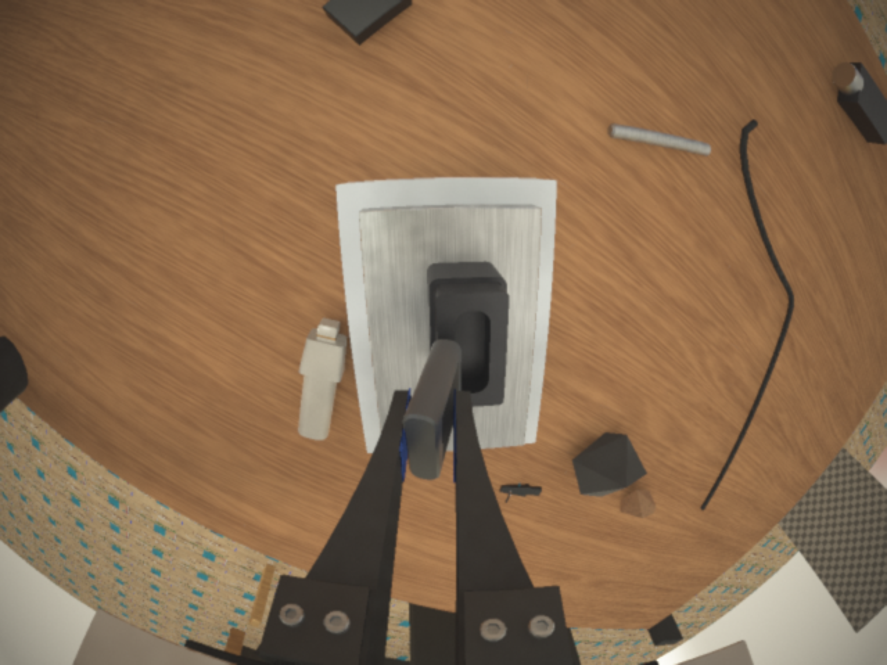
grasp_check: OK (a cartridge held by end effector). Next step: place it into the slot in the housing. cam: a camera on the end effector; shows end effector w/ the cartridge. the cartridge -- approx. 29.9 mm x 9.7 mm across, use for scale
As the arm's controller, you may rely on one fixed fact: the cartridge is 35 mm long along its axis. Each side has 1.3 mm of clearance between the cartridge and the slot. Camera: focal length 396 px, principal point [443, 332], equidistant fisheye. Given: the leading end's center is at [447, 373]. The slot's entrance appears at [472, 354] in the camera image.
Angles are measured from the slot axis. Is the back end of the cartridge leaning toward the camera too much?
No

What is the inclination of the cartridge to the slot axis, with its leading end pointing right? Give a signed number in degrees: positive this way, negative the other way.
+18

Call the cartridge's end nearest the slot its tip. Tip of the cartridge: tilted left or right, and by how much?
Right by 18°

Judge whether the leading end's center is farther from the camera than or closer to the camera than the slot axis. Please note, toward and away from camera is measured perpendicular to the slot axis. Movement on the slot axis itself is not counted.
Farther

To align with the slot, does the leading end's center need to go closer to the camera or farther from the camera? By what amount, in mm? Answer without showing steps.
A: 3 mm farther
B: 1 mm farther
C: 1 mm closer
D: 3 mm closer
D

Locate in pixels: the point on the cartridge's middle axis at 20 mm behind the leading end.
[434, 414]

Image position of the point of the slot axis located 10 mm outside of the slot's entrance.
[476, 367]

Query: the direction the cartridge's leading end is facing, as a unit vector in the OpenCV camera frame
[0.22, -0.57, 0.79]

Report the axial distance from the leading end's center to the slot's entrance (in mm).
4

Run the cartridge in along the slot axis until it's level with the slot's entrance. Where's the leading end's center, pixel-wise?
[446, 367]
